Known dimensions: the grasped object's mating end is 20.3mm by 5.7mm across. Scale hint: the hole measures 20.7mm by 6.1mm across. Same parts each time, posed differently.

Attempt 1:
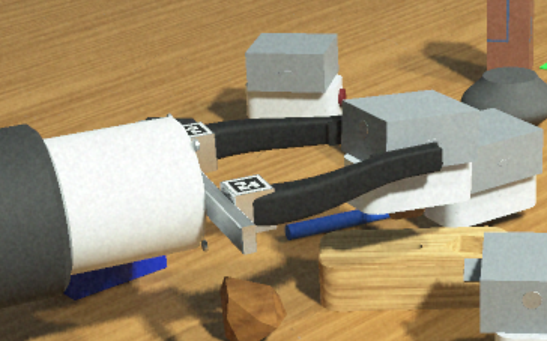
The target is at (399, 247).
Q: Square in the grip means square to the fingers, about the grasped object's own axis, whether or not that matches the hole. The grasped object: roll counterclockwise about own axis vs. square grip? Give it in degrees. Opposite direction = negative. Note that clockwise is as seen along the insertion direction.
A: 4
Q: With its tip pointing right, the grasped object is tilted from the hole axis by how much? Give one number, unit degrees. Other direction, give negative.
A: -3
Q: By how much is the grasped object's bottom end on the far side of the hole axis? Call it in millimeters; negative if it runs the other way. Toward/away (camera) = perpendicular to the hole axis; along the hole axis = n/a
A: -3.4

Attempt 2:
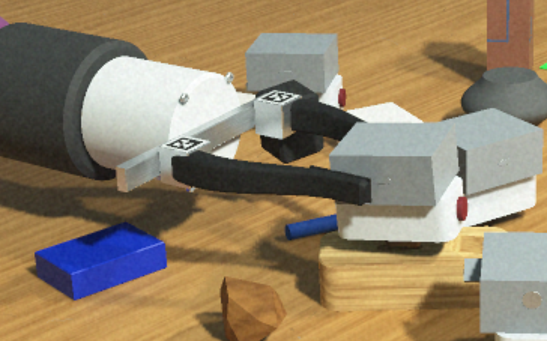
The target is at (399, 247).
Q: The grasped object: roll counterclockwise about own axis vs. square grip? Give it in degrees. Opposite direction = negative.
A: 15
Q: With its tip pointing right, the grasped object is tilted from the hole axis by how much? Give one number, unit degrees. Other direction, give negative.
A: 4
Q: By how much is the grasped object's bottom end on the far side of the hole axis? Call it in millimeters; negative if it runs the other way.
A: -1.0

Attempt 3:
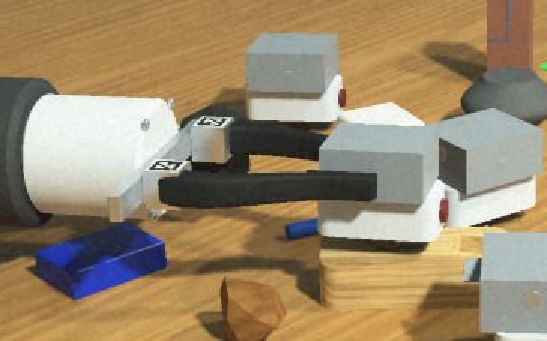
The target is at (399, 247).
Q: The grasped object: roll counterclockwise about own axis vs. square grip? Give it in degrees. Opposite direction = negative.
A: 0
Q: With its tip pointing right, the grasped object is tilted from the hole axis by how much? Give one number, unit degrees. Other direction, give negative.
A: -1
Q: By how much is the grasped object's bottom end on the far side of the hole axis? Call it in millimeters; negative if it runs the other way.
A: 0.7

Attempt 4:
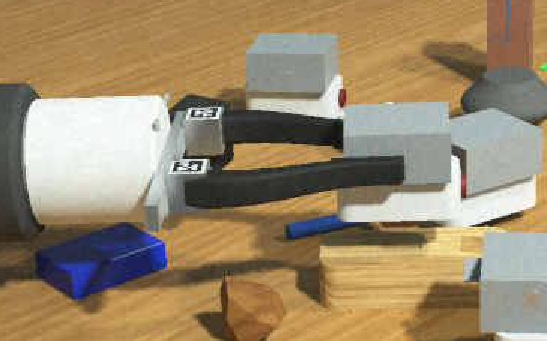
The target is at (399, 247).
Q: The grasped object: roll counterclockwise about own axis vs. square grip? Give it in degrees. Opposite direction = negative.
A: 0
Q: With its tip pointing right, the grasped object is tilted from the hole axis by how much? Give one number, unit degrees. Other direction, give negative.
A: 0
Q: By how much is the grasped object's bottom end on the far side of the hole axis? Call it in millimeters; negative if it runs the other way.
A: 0.0

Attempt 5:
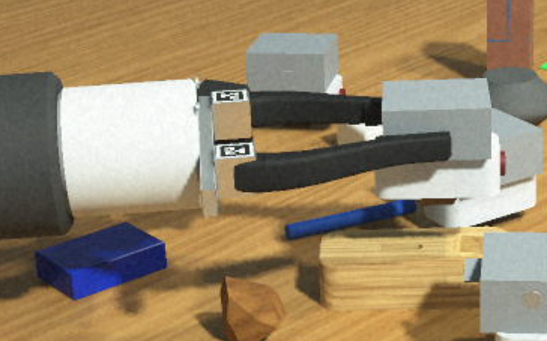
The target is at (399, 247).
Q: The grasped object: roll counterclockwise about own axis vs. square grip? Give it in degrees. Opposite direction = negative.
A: -8
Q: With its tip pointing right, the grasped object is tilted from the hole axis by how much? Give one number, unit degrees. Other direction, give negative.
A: 0
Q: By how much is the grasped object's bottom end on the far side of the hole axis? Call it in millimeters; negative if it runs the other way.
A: -0.9
